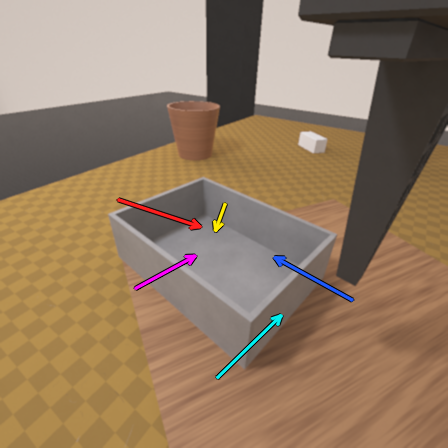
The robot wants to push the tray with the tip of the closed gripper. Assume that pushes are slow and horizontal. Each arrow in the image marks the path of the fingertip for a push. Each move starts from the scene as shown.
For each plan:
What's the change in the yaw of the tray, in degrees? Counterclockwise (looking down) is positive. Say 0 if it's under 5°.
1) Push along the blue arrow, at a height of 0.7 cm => 12
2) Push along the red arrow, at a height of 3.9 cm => 0
